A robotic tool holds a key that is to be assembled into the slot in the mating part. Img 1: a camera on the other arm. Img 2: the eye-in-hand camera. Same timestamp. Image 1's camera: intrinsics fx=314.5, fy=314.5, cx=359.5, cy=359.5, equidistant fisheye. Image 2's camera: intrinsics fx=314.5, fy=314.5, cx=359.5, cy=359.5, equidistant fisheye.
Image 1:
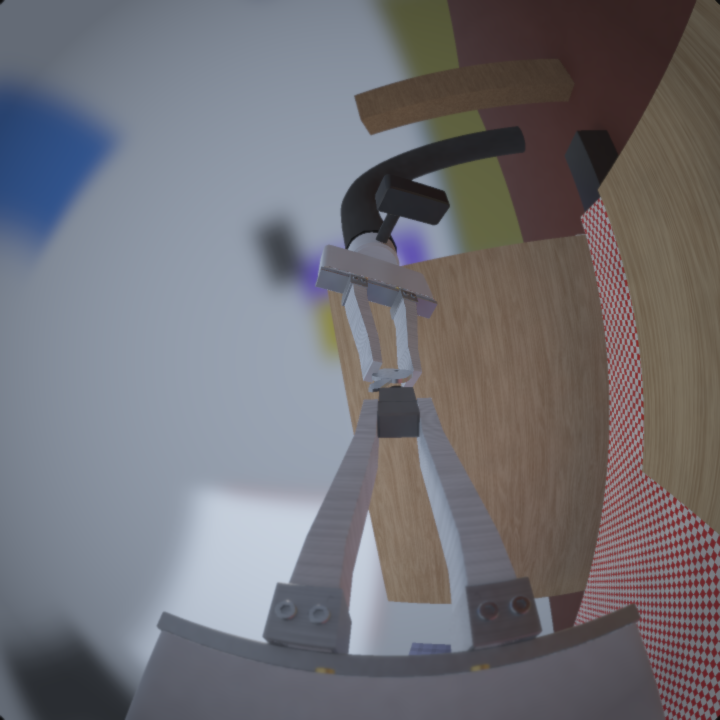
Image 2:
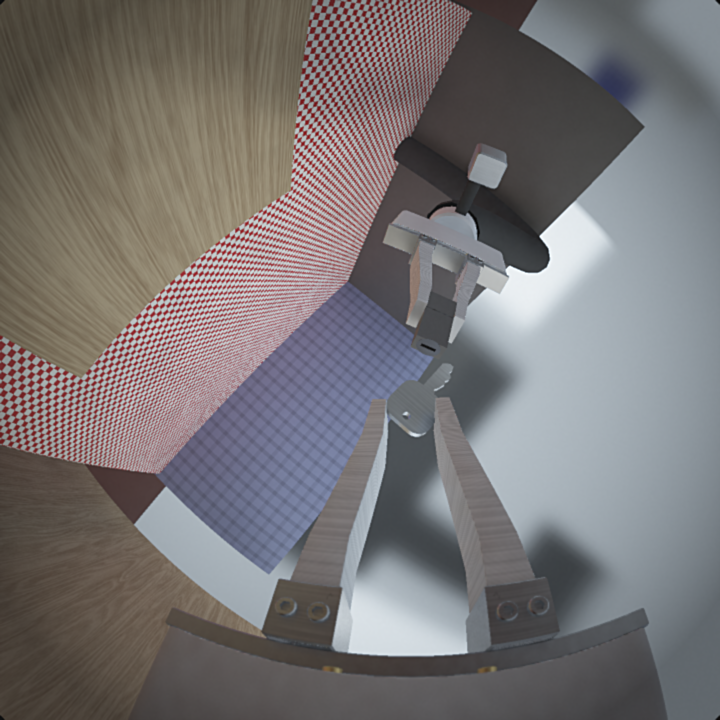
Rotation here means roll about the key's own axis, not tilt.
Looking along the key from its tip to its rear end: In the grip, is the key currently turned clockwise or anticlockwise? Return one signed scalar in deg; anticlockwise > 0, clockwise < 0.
21
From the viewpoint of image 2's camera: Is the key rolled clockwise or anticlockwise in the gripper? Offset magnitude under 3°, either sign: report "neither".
clockwise
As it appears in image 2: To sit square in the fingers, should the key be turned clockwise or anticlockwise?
anticlockwise
